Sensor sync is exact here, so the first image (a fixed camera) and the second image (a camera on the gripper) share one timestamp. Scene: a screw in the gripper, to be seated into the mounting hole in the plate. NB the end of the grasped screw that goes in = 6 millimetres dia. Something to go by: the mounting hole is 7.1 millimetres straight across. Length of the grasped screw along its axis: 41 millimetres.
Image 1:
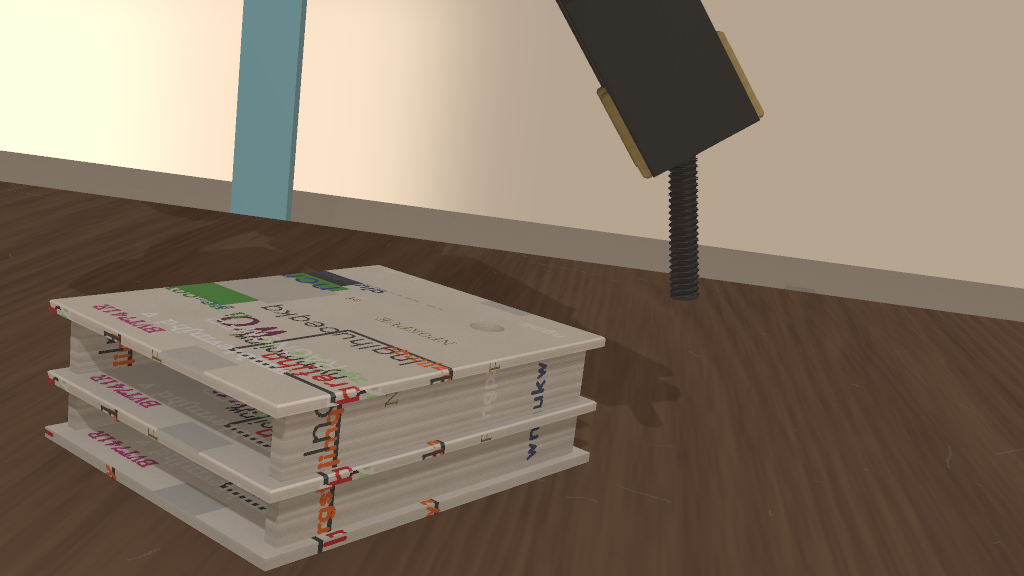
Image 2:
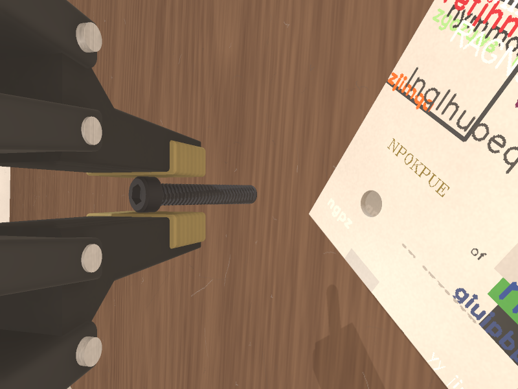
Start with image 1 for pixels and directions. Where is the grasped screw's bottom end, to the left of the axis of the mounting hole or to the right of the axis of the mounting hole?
Right
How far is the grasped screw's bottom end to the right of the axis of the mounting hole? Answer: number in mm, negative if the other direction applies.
+38.3
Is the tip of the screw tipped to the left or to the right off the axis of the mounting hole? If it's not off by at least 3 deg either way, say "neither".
Right
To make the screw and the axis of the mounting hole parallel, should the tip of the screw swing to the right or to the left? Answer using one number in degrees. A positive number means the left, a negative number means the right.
+9
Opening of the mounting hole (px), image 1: [487, 327]
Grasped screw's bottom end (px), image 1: [684, 297]
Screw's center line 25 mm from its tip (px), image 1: [683, 171]
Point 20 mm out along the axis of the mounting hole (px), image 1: [498, 230]
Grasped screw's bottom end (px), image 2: [251, 194]
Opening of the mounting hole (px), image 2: [371, 203]
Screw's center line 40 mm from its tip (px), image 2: [139, 194]
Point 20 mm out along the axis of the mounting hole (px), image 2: [316, 204]
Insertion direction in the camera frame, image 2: [0.80, 0.00, 0.60]
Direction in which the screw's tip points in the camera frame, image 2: [0.69, 0.00, 0.72]
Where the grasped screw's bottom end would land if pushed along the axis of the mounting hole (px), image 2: [279, 194]
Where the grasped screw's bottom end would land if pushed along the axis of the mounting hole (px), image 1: [675, 352]
